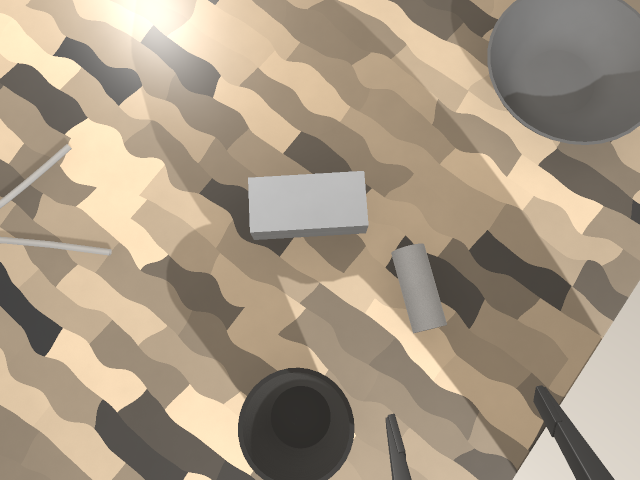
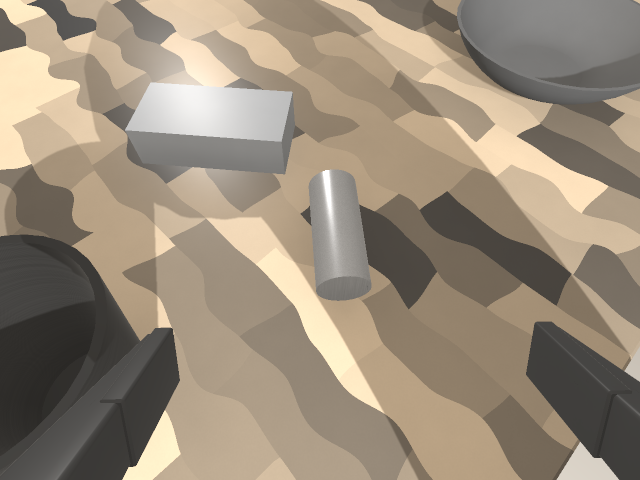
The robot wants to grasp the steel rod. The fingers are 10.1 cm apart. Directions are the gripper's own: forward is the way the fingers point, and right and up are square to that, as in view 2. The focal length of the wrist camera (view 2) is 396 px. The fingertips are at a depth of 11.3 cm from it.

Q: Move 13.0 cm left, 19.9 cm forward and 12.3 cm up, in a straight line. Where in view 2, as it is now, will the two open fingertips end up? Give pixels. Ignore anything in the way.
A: [59, 28] and [210, 26]

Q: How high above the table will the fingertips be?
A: 6.7 cm

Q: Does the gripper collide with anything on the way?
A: No.
